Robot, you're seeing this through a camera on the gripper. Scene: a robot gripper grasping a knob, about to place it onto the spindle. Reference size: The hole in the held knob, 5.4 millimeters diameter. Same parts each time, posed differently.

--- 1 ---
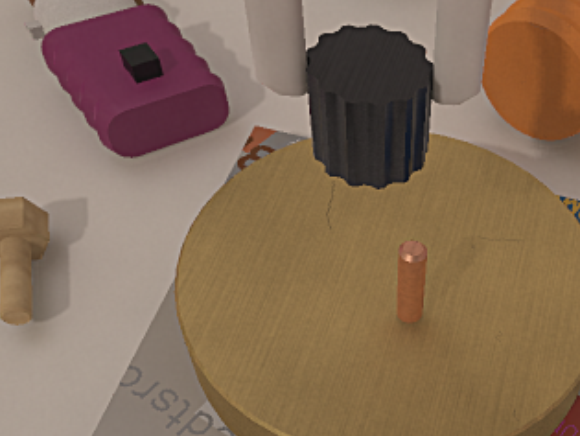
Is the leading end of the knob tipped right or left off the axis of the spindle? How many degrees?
0°
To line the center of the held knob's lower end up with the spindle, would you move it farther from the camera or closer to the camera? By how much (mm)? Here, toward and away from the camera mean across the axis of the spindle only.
1.8 mm farther
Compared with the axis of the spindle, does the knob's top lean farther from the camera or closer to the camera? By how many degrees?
0°
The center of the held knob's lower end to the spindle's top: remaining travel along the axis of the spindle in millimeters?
24.0 mm

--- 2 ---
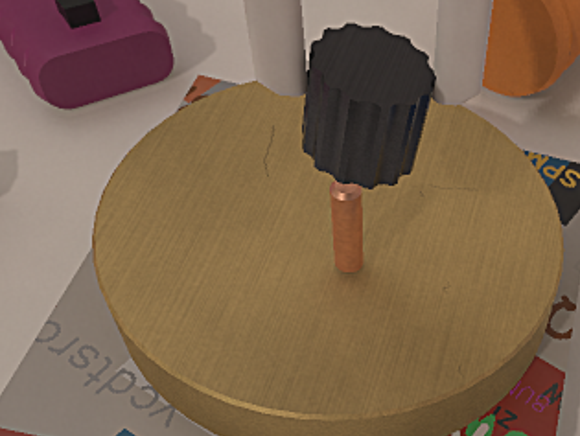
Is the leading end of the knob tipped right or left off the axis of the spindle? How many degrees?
9° left
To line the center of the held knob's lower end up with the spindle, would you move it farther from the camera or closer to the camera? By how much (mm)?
3.1 mm farther
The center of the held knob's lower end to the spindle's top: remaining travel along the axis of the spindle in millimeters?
11.0 mm

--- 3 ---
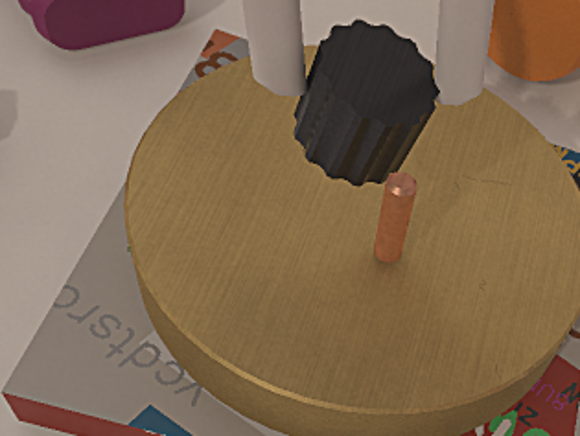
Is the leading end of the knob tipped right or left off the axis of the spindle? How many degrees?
12° left
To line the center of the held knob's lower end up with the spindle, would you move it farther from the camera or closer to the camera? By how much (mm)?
1.1 mm farther
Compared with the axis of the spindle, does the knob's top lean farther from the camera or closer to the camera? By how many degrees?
6° closer
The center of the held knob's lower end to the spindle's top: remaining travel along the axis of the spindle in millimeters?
8.1 mm

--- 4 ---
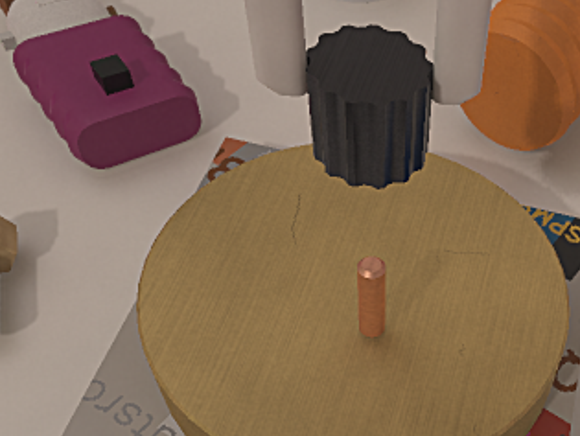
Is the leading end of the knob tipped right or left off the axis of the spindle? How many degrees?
0°
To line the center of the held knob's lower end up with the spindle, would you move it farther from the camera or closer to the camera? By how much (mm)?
0.0 mm
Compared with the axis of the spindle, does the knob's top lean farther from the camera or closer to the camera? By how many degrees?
0°
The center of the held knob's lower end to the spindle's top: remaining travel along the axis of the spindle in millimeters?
26.8 mm

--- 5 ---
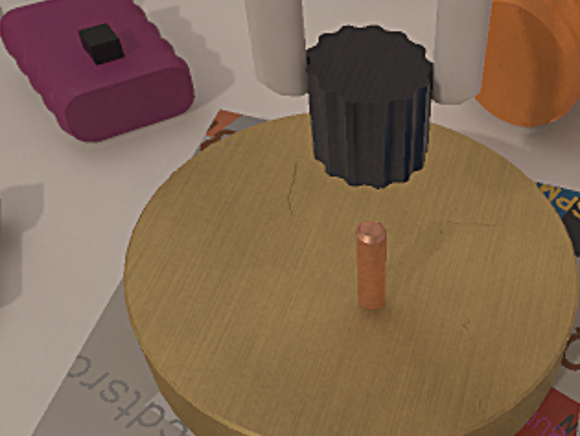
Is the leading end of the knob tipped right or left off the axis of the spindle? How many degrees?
0°
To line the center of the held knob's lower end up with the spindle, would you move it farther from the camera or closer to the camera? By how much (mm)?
0.0 mm
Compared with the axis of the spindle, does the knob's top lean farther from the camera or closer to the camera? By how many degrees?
0°
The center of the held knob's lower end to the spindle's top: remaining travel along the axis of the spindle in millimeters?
17.4 mm

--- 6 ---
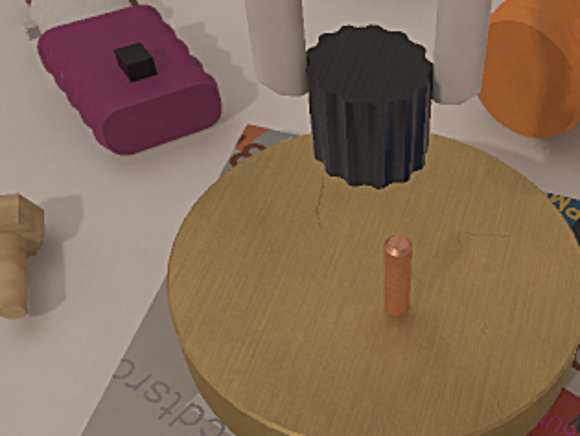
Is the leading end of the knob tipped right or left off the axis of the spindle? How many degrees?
0°
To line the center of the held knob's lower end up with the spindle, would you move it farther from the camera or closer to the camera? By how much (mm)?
5.0 mm farther
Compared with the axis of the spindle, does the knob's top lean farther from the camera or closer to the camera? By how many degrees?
0°
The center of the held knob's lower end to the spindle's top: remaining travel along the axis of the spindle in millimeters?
26.4 mm

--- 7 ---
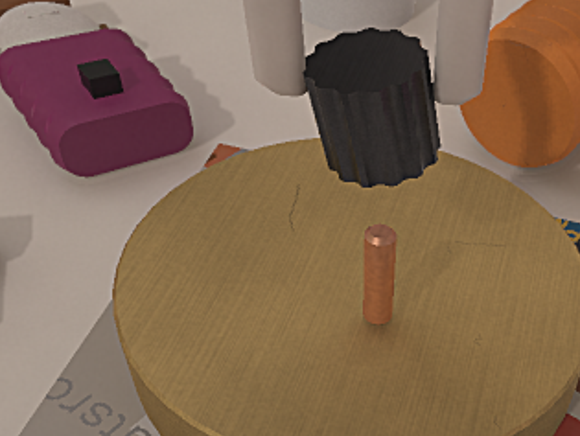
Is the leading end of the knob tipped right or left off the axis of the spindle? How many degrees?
11° right
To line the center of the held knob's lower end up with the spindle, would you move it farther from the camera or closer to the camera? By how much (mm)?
3.1 mm closer
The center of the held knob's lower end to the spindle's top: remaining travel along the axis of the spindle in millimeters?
12.5 mm

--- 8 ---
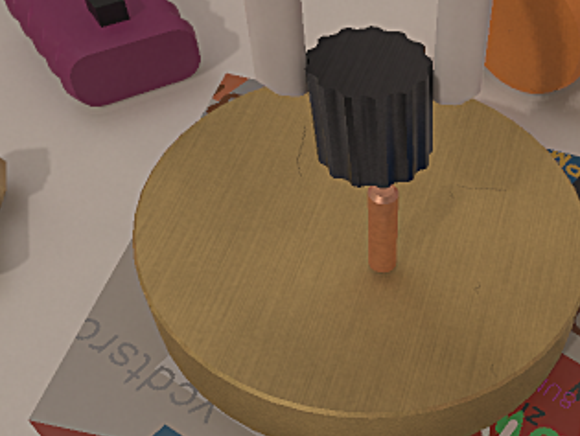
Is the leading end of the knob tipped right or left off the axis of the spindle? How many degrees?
3° right
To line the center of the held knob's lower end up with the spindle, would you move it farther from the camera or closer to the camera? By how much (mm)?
4.7 mm farther
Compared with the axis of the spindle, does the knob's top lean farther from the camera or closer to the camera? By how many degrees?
5° farther
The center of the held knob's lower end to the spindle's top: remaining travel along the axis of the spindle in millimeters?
12.8 mm
